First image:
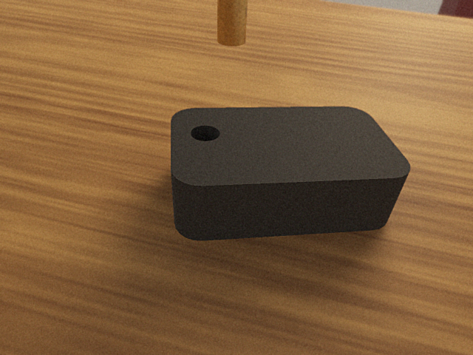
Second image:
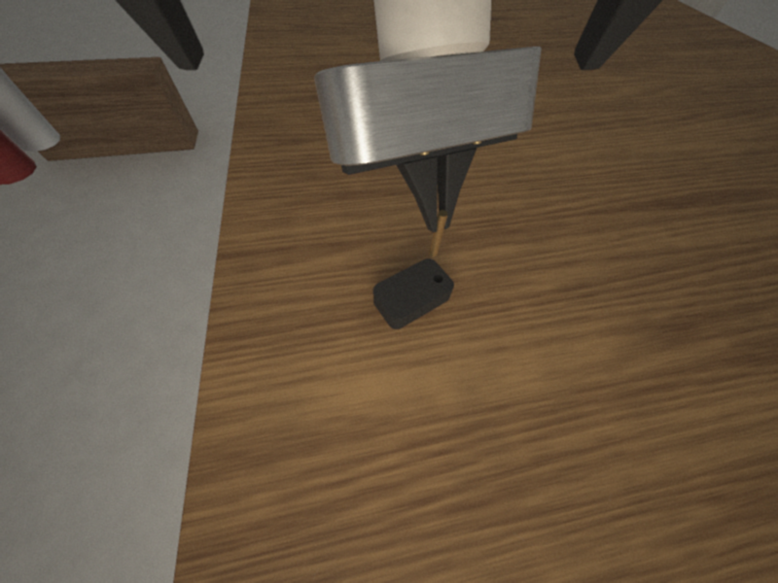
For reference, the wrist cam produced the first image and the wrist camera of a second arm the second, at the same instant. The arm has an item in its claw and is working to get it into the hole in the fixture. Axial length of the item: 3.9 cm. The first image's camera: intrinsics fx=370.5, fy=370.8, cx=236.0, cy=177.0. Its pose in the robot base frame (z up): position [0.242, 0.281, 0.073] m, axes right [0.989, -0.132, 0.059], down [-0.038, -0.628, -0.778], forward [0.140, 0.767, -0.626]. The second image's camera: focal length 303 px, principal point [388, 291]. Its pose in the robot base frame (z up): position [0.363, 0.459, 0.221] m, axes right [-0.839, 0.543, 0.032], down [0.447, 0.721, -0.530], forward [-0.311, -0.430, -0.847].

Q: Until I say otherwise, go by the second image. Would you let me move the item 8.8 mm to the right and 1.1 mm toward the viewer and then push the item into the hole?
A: Yes. It's already straight, so go ahead.
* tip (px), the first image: [231, 40]
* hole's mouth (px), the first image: [205, 133]
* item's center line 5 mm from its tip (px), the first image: [232, 16]
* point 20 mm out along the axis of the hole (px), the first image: [205, 61]
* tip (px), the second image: [433, 253]
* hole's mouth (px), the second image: [438, 278]
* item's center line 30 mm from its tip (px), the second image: [440, 223]
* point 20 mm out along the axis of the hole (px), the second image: [442, 263]
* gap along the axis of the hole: 27.6 mm
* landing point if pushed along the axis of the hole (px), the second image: [427, 274]
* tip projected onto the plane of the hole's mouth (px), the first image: [226, 148]
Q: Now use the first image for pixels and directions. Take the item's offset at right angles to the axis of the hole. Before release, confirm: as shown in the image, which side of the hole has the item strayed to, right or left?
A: Right
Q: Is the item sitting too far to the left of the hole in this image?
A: No
